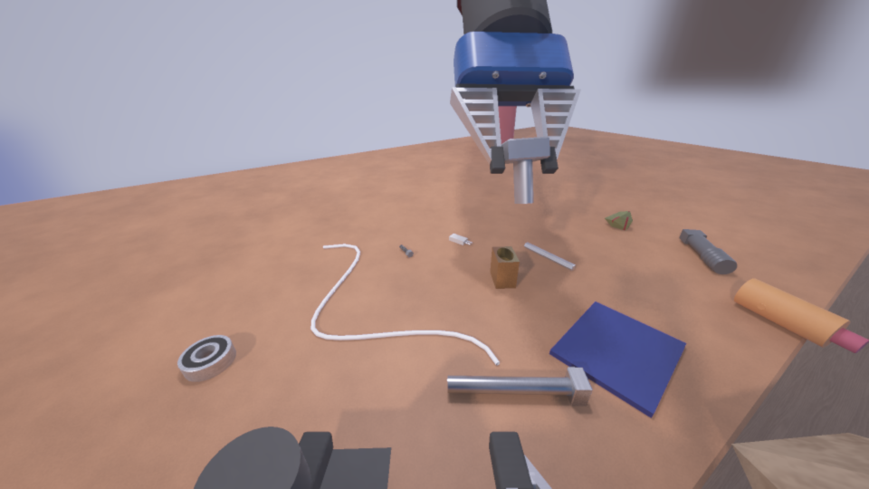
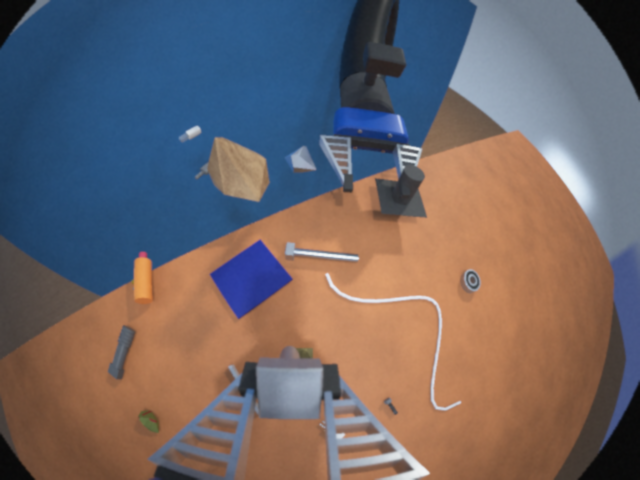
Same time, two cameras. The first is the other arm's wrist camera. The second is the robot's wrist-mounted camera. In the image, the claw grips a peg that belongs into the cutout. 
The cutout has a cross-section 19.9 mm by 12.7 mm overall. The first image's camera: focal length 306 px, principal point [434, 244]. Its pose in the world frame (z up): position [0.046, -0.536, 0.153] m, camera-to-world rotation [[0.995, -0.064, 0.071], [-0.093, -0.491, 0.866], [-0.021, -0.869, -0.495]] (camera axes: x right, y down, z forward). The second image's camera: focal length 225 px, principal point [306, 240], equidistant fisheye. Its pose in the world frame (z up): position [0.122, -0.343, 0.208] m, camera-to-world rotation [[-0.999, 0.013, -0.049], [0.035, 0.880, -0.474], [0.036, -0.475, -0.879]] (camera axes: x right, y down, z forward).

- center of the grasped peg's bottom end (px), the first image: [523, 203]
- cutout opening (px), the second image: [302, 362]
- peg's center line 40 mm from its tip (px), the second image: [289, 394]
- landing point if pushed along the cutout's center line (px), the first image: [517, 255]
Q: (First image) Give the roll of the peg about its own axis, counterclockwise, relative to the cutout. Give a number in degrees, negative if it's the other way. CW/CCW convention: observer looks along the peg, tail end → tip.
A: 1
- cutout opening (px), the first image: [505, 254]
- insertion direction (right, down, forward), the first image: [0.02, 0.87, 0.49]
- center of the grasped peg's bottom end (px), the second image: [289, 360]
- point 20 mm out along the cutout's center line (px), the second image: [303, 363]
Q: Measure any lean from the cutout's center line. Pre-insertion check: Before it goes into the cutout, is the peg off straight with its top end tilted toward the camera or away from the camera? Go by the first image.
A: Its top end is tilted 19° away from the camera.
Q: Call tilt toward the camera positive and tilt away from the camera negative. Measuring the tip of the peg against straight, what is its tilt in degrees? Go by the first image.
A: +19°
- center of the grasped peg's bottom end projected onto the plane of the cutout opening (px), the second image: [291, 358]
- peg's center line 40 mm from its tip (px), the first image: [522, 145]
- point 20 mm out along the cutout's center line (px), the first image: [507, 231]
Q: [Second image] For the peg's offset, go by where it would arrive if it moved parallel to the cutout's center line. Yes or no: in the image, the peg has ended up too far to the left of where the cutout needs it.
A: Yes
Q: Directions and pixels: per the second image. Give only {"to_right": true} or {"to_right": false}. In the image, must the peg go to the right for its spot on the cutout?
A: {"to_right": true}
